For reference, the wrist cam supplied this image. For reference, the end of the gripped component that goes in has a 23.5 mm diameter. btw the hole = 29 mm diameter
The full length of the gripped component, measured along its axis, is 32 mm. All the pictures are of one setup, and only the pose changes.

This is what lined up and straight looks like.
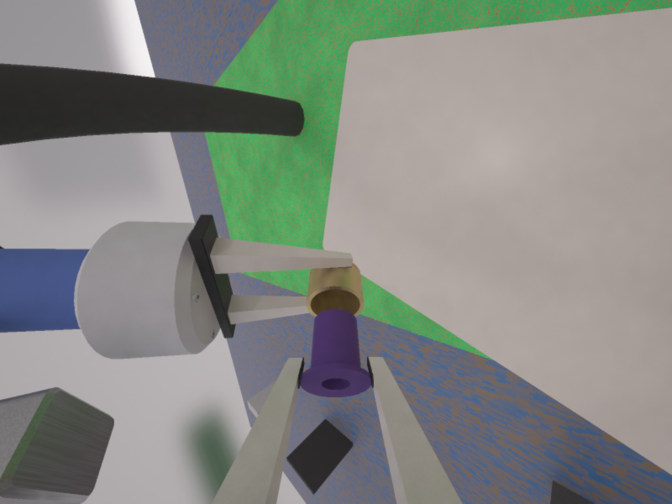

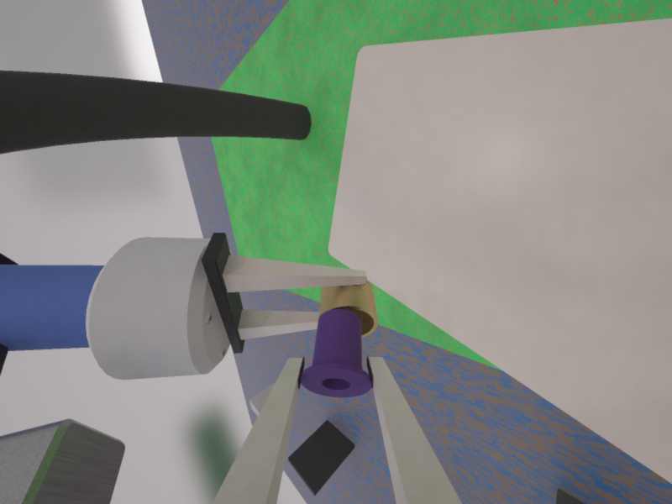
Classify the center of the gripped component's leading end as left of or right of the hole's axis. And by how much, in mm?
left, 5 mm
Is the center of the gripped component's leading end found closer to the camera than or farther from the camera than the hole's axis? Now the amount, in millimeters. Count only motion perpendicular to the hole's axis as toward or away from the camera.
closer, 6 mm

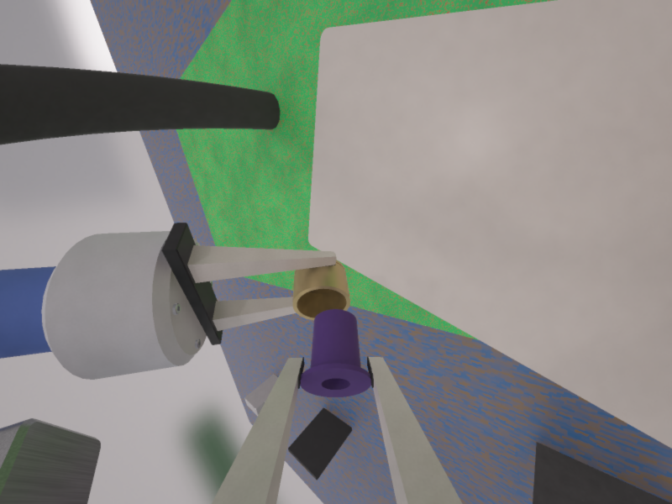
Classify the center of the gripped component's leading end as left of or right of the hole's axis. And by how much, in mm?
right, 7 mm
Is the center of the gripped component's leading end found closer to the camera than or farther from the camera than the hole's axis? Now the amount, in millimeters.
0 mm

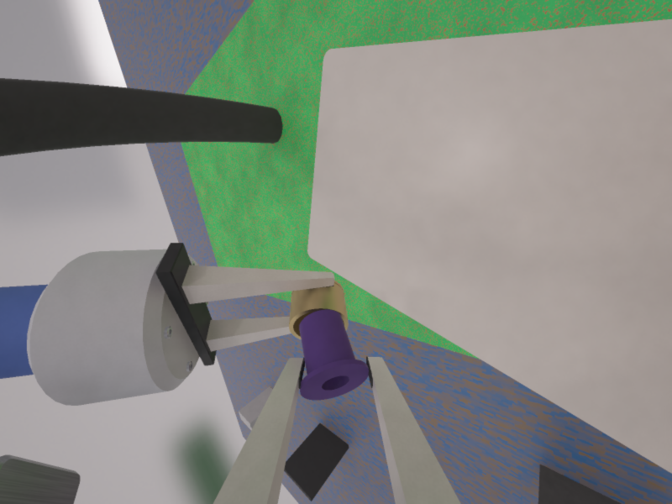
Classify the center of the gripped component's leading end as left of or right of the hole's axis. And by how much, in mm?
right, 1 mm
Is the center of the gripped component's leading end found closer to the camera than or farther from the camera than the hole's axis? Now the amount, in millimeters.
closer, 6 mm
